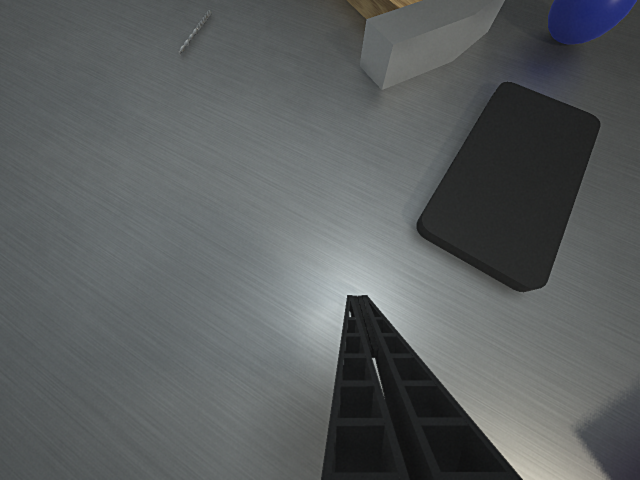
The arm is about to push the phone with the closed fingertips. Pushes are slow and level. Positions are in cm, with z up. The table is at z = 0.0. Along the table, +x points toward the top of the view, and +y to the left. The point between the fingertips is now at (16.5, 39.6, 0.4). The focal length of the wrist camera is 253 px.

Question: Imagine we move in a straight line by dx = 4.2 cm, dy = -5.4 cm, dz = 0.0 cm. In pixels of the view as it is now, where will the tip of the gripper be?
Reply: (450, 221)

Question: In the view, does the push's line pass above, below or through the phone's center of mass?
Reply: Through it

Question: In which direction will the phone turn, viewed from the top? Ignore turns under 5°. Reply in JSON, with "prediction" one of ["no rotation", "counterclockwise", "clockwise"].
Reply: {"prediction": "no rotation"}
